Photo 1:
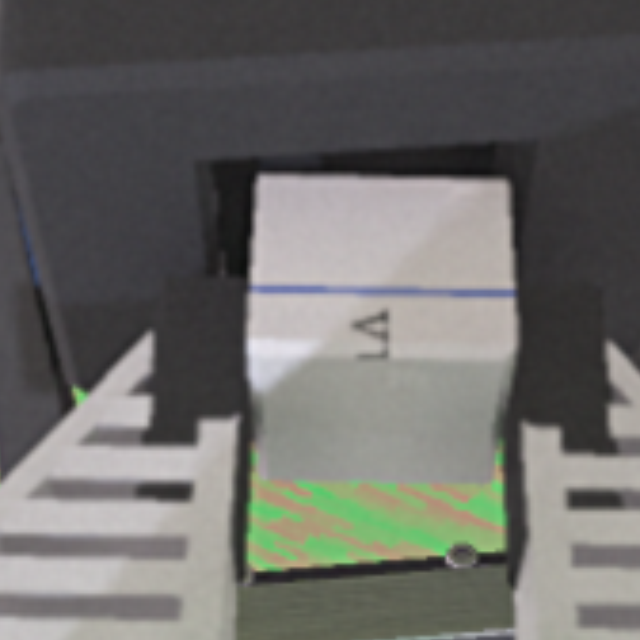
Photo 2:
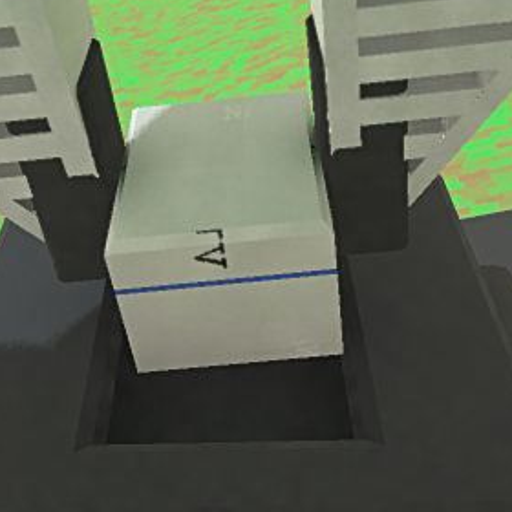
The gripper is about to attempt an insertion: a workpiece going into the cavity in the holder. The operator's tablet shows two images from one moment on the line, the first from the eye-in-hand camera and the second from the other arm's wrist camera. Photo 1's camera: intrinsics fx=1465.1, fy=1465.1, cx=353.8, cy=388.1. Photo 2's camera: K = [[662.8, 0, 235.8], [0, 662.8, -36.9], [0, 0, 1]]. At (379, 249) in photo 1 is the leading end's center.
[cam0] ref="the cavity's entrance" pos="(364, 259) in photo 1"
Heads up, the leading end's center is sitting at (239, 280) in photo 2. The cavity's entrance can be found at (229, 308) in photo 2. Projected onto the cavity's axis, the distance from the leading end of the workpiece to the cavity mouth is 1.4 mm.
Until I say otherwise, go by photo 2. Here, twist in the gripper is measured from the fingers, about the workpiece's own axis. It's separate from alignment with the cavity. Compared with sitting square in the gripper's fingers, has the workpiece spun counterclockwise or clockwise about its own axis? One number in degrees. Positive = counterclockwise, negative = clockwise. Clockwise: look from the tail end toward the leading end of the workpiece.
0
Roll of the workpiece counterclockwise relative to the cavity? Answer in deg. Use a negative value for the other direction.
0
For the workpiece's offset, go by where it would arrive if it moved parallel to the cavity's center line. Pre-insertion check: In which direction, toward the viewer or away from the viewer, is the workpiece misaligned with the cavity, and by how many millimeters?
Away from the viewer, 3.0 mm
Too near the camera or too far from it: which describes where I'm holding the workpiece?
Too far from it.
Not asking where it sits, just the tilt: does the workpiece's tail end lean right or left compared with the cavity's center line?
left
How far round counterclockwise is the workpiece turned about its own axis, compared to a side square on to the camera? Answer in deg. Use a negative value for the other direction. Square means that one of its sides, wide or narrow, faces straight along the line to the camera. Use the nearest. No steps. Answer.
-7
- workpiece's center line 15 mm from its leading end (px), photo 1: (378, 375)
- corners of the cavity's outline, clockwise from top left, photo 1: (211, 170), (520, 151), (492, 333), (229, 353)
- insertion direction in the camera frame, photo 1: [-0.10, -0.82, 0.56]
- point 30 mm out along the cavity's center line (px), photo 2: (226, 112)
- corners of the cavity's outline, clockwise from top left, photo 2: (127, 219), (328, 216), (368, 431), (90, 436)
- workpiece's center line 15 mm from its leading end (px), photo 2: (224, 191)
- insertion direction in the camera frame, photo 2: [0.01, 0.90, 0.43]
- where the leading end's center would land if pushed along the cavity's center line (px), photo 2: (239, 287)
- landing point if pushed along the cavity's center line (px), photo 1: (378, 239)
